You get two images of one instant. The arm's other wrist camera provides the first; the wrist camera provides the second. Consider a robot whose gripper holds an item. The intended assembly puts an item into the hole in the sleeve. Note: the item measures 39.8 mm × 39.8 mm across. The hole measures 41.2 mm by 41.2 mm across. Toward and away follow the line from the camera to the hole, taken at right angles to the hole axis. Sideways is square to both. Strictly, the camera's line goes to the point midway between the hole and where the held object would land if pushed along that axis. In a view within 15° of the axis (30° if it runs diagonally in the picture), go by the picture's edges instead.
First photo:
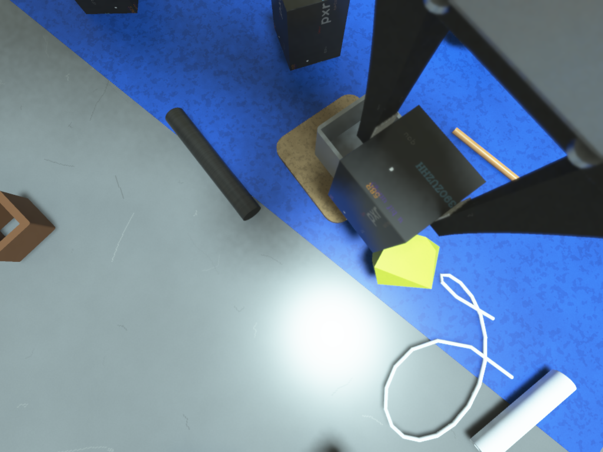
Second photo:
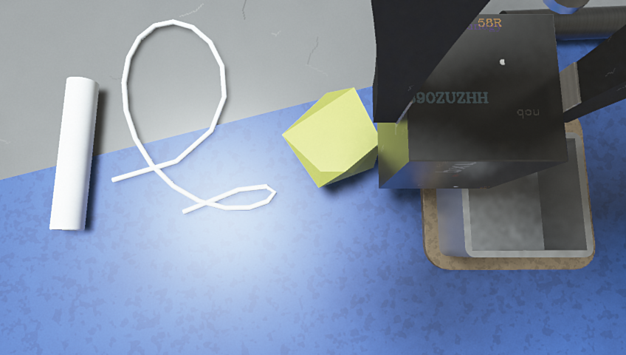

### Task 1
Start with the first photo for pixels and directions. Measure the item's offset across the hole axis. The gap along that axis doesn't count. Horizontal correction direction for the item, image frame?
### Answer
left
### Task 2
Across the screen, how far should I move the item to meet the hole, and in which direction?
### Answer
3 mm to the left
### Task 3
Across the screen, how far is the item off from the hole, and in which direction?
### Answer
3 mm to the right
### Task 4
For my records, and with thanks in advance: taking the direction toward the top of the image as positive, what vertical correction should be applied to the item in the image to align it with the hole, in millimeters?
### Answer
+40 mm
